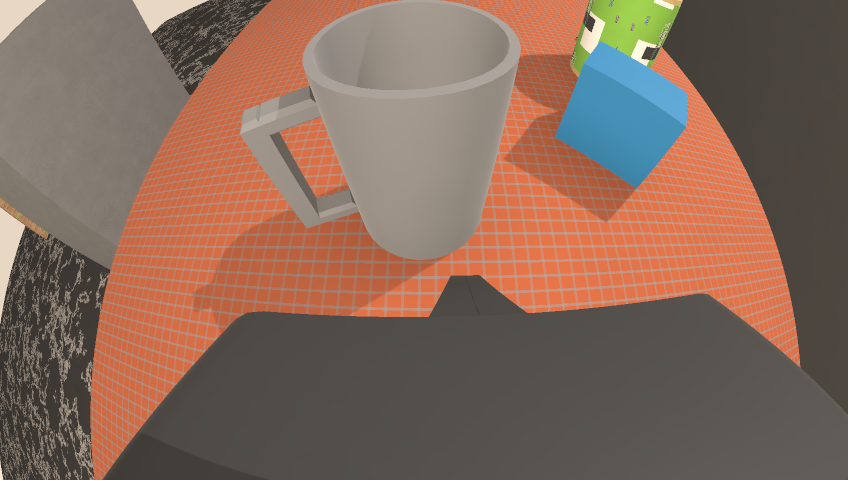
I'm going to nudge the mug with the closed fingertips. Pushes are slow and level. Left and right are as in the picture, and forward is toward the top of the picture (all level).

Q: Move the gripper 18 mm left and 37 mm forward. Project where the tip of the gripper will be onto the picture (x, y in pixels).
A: (422, 205)

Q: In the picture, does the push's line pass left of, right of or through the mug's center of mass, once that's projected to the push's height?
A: Through it

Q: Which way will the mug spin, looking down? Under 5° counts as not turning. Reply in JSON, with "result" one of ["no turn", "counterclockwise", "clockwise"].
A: {"result": "no turn"}
